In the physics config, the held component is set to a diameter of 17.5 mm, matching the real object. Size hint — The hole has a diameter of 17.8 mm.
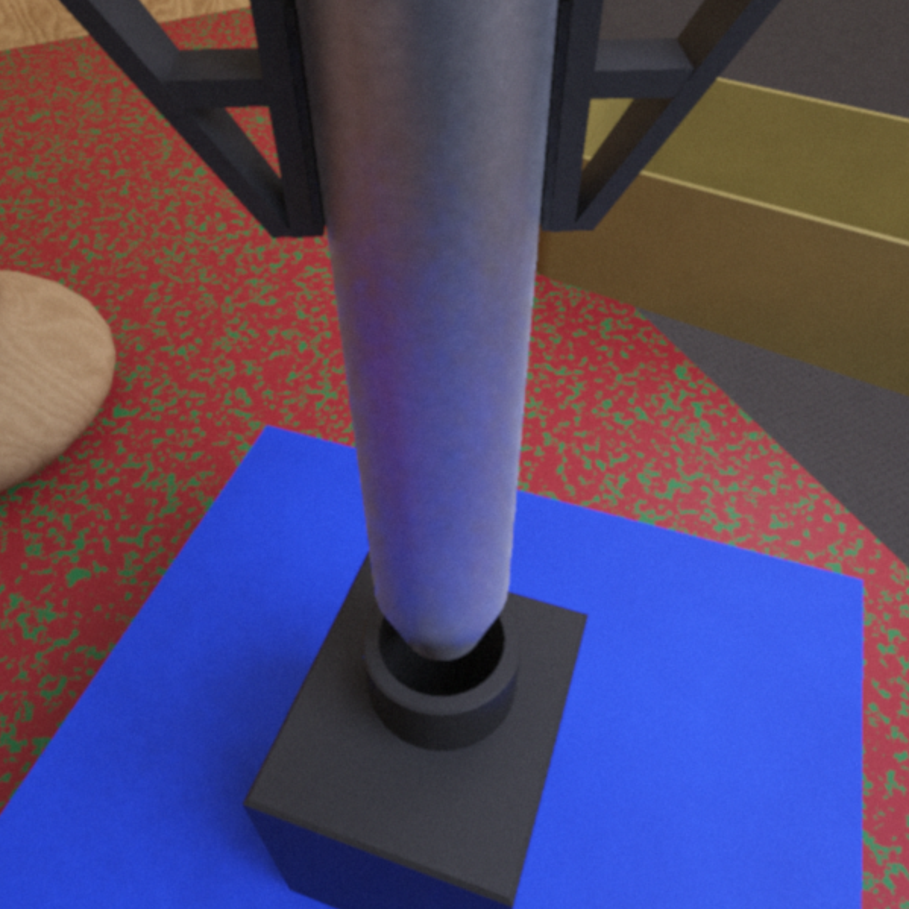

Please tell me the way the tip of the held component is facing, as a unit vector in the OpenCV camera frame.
[0.01, 0.68, 0.73]

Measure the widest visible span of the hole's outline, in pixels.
126

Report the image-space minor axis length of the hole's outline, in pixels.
113

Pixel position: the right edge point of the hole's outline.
[504, 636]

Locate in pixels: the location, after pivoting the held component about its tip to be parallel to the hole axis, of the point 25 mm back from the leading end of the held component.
[441, 515]

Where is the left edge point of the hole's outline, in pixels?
[378, 637]

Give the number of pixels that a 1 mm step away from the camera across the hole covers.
6.3

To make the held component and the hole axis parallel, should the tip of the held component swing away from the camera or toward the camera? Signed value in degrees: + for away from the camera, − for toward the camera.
1

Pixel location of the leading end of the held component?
[442, 624]

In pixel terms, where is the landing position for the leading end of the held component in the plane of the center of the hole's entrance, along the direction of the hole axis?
[442, 631]

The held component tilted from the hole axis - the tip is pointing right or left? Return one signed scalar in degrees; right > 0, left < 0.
0

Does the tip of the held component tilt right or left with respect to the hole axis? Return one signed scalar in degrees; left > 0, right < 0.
0

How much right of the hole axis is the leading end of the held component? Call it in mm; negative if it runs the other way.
0

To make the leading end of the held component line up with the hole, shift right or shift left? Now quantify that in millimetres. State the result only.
0 mm

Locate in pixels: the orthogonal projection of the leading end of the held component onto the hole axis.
[441, 630]

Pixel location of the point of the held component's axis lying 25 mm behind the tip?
[439, 511]

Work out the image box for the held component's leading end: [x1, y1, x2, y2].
[402, 591, 481, 660]

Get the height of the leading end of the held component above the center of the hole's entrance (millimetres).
2

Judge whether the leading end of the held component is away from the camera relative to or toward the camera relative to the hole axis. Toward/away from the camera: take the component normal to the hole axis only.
away

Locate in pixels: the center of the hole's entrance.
[441, 637]

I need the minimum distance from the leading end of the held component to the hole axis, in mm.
1
